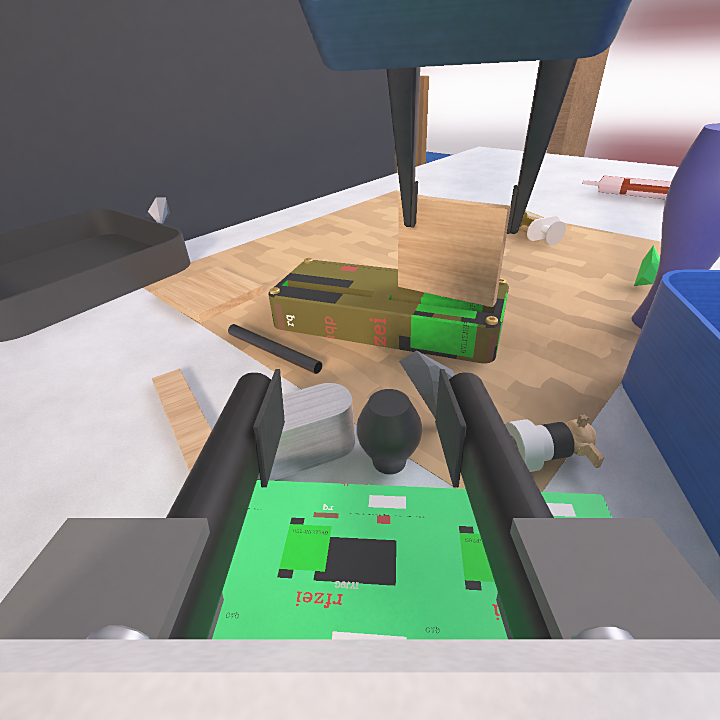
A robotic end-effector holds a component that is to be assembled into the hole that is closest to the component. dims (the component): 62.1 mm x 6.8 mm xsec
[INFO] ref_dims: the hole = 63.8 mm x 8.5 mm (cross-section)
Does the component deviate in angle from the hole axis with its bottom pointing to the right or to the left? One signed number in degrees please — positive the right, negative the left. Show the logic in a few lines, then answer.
Bottom at [444, 294]
50 mm back along its center line: [451, 213]
If it were straight, that would be at [451, 213]
The difference has a component of 0.0 px to the left
At about 1.83 px/mm, that's 0.0 / 1.83 = 0.0 mm
Its top leans asin(0.0 / 50) = 0° that way
Answer: 0

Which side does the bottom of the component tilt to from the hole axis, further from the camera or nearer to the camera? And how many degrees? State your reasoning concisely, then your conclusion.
Bottom at [444, 294]
50 mm back along its center line: [451, 213]
If it were straight, that would be at [451, 213]
The difference has a component of 0.0 px further from the camera
At about 0.56 px/mm, that's 0.0 / 0.56 = 0.0 mm
Its top leans asin(0.0 / 50) = 0° that way
Answer: 0°

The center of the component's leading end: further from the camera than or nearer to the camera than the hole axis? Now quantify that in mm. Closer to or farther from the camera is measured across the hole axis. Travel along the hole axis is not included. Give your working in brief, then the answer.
Bottom at [444, 294], hole at [440, 303]
Gap along the axis ≈ 0.7 mm
Pushed straight in, it lands at [444, 295]
Its miss has a component of 7.8 px further from the camera
Scale that way ≈ 0.76 px/mm
Offset = 7.8 / 0.76 = 10.3 mm
Answer: Further, 10.3 mm

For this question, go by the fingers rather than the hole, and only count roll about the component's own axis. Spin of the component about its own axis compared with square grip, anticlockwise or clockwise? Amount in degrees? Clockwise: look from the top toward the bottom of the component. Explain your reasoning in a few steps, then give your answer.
Across its bottom, its midline runs from [400, 284] to [494, 305]
Square in the fingers, that would run from [395, 290] to [496, 298]
So it's rolled about 15° clockwise
Answer: Clockwise, 15°

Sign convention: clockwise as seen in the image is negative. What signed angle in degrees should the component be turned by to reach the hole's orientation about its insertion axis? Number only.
11

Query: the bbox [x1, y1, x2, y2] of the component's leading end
[397, 282, 496, 307]

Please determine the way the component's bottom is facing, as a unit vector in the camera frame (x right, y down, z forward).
[0.04, 0.81, 0.58]

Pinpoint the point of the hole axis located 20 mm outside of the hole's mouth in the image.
[442, 272]

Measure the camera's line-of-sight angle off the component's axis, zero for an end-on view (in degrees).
63°

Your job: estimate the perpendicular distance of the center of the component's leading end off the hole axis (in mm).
10.5 mm
